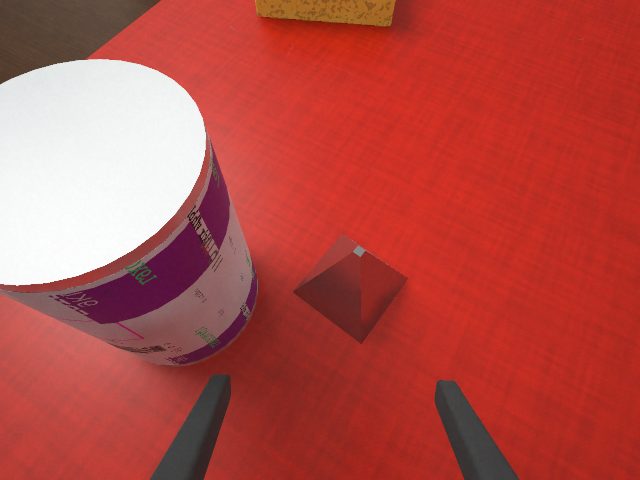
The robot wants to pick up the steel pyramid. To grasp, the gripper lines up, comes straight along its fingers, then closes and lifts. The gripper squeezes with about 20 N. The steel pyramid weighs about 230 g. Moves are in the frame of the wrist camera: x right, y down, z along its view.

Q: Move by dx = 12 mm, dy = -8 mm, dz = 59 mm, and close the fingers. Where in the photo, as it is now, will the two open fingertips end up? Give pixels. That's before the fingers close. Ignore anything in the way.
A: (283, 323) and (423, 326)

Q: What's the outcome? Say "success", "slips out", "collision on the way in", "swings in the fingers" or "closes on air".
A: slips out
